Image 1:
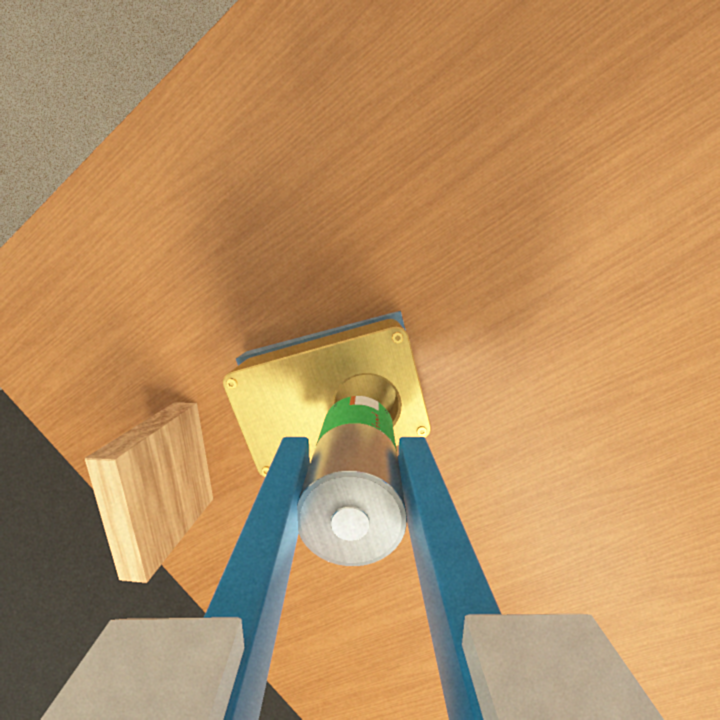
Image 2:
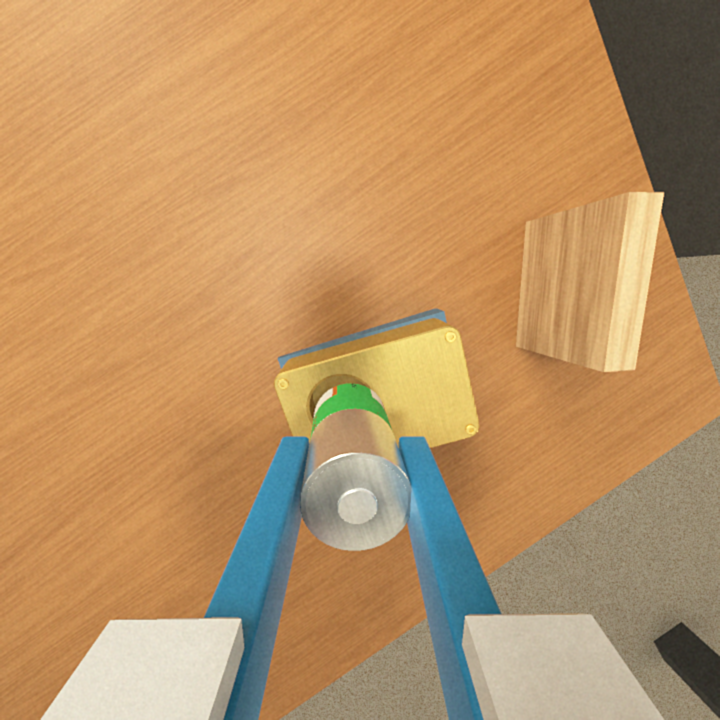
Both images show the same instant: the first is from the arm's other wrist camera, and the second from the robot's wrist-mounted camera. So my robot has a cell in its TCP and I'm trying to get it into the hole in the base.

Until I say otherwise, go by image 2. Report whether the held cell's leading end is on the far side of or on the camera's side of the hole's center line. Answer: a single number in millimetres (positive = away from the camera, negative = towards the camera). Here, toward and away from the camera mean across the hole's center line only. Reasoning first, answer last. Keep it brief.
Image 2: leading end at [350, 416], hole at [341, 407]
Image 1: leading end at [358, 428], hole at [366, 406]
Let g be the gap along the axis, d the offset away from image 2's camera, and s the offset to the right in image 2
s ≈ 4.2 mm
In image 2 it looks 4.0 mm out along the axis: 0.38 g + 0.92 d - 0.03 s = 4.0
In image 1 it looks 9.9 mm out along the axis: 0.38 g - 0.92 d - 0.08 s = 9.9
Solving: g = 18.9 mm, d = -3.3 mm
Answer: -3.3
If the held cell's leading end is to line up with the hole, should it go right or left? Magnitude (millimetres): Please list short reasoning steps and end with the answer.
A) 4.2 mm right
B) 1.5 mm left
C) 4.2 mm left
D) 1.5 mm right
Leading end at [350, 416], hole at [341, 407]
Gap along the axis ≈ 18.8 mm
Pushed straight in, it lands at [350, 401]
Its miss has a component of 8.1 px right
Scale that way ≈ 1.92 px/mm
Offset = 8.1 / 1.92 = 4.2 mm
Answer: C
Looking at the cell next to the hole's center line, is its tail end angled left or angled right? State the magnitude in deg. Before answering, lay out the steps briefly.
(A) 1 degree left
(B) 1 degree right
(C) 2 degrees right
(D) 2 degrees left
Leading end at [350, 416]
50 mm back along its center line: [355, 481]
If it were straight, that would be at [350, 481]
The difference has a component of 5.0 px right
At about 3.12 px/mm, that's 5.0 / 3.12 = 1.6 mm
Its tail end leans asin(1.6 / 50) = 2° that way, so its leading end points left
Answer: C
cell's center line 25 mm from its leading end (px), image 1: [355, 456]
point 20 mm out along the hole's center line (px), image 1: [367, 423]
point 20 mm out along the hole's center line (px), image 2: [340, 424]
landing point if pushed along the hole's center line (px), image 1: [358, 412]
